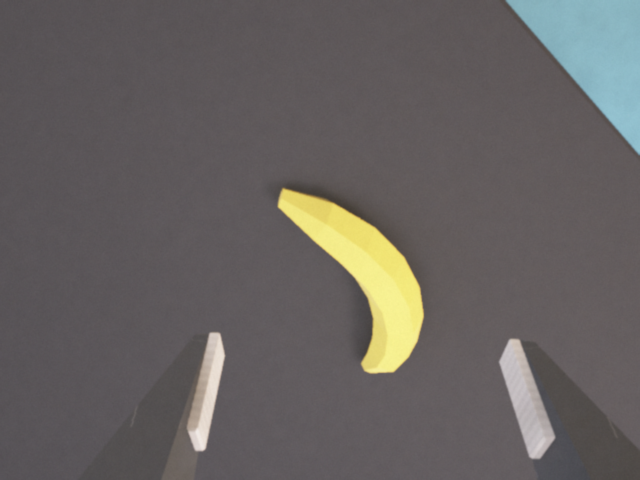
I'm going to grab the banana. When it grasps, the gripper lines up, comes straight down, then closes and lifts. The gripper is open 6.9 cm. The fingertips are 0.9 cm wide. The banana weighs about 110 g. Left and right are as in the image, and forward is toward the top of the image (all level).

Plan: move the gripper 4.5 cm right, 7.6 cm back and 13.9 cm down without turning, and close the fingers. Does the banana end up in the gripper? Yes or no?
No

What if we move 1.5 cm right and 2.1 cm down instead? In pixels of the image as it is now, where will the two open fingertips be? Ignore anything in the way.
[289, 282] and [536, 287]

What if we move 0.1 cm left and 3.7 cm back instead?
[236, 417] and [467, 423]

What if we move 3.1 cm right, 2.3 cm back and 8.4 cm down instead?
[340, 210] and [506, 213]
